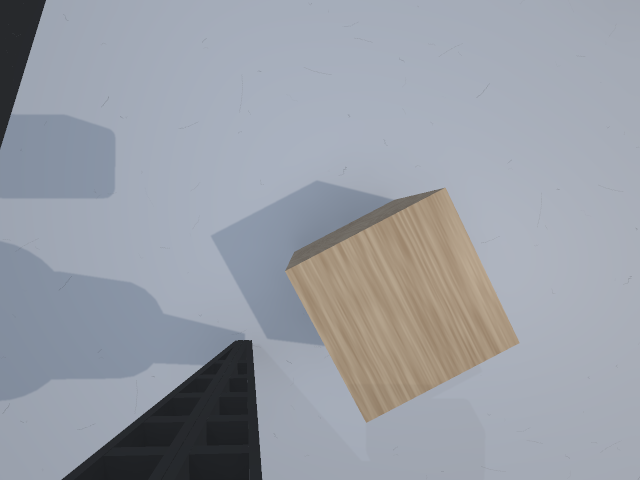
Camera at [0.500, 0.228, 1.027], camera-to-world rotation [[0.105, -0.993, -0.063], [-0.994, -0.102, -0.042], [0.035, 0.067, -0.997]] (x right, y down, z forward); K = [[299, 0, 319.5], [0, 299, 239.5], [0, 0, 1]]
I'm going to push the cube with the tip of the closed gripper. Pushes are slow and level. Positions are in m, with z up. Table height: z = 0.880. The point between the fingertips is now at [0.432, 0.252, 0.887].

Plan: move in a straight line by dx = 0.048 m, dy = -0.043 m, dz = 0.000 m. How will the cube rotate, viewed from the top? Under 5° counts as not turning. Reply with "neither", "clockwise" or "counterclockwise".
clockwise
